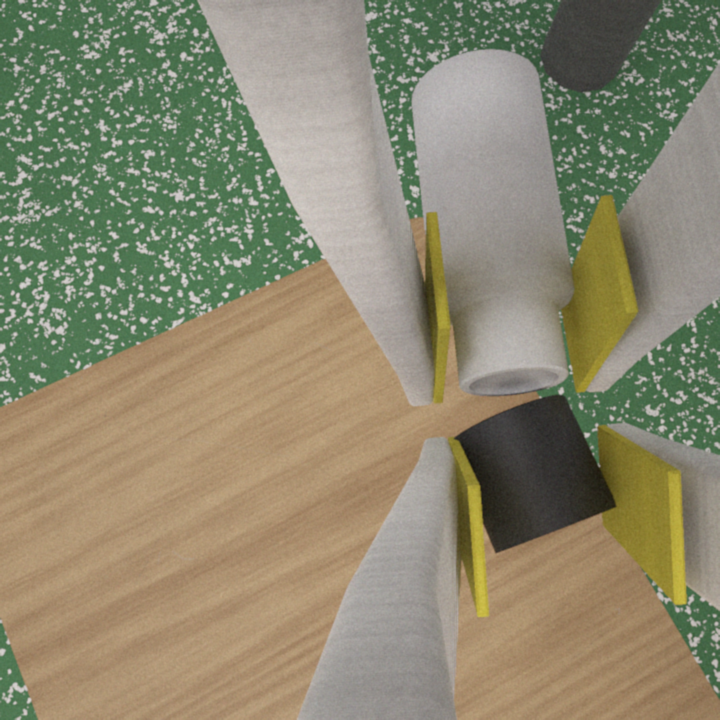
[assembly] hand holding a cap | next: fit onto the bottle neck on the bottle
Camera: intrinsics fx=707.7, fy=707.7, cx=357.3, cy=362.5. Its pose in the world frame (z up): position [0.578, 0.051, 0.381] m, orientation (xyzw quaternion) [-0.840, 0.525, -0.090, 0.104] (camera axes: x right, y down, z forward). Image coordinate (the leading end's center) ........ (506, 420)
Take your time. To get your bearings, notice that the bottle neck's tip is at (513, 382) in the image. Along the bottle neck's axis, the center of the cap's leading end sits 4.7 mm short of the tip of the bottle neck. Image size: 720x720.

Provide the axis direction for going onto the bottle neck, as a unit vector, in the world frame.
[0.87, 0.49, -0.03]
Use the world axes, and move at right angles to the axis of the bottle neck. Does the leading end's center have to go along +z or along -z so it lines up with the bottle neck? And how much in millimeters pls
+z, 14.5 mm
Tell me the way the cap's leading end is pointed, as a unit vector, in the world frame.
[0.70, 0.71, -0.06]
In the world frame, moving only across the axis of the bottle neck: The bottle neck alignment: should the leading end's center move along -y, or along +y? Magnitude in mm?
+y, 1.6 mm
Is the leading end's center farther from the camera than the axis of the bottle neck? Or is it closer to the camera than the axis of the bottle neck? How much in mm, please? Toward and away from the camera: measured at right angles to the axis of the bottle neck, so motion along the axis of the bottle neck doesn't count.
farther, 14.4 mm
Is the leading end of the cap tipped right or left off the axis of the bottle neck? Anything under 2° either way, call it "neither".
left
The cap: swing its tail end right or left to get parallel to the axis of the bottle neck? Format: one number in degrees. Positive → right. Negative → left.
-16.4
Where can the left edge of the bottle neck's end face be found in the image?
(461, 389)
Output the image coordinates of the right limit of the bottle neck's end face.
(566, 376)
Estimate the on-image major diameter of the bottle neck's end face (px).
105 px
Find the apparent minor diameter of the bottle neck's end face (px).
26 px
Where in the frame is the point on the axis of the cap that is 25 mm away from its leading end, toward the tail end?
(554, 526)
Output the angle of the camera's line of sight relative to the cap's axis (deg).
81.5°
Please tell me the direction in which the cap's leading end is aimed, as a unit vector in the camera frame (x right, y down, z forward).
[-0.35, -0.89, 0.30]
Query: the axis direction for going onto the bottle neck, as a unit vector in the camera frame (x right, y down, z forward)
[-0.06, -0.95, 0.30]
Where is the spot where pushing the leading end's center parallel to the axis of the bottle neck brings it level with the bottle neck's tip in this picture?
(504, 400)
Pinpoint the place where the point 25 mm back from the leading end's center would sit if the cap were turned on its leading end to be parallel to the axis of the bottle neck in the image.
(521, 534)
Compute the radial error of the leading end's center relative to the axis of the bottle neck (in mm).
14.6 mm
